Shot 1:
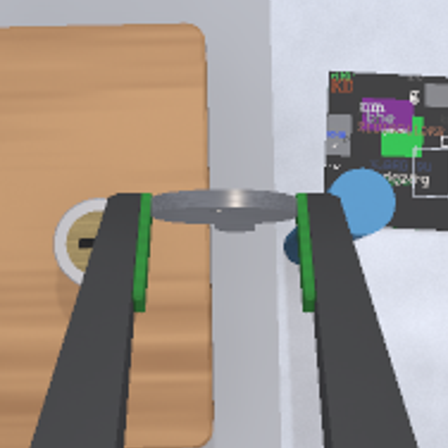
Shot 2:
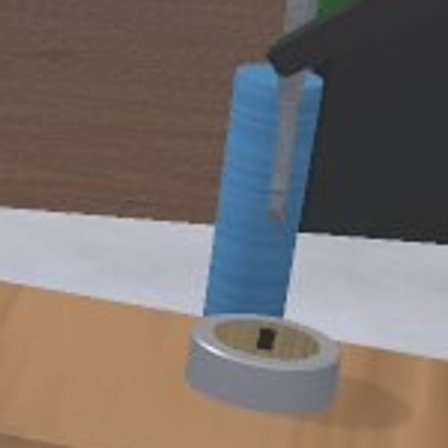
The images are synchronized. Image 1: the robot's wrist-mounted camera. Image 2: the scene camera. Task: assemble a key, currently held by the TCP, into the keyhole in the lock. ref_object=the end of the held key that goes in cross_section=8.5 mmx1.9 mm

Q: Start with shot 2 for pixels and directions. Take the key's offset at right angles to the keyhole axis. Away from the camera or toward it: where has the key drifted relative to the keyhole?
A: Away from it

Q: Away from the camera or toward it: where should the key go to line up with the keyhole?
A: Toward it

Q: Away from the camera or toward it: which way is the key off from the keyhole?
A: away

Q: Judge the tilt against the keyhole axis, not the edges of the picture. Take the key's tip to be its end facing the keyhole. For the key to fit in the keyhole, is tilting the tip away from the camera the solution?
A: No

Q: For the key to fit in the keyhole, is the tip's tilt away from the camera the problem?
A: Yes
